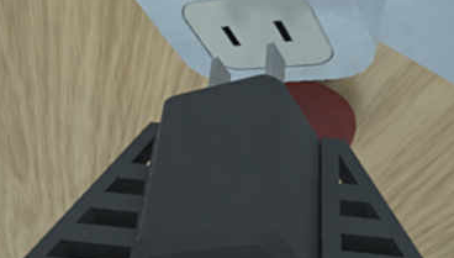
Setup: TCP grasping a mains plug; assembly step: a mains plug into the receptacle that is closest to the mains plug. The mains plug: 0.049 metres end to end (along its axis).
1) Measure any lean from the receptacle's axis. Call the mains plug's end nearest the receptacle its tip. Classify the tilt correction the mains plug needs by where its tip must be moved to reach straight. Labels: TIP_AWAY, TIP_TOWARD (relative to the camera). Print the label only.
TIP_TOWARD
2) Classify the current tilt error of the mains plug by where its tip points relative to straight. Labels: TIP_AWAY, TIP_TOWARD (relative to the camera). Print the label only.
TIP_AWAY
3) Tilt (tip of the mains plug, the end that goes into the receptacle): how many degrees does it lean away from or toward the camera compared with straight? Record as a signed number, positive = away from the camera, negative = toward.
8°
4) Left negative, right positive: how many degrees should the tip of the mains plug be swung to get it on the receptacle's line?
9°
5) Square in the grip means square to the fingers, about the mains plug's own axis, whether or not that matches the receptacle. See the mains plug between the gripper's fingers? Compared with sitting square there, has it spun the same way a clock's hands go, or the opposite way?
It has spun the opposite way to a clock's hands, by 28°.
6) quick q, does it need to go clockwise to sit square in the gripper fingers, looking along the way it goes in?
yes
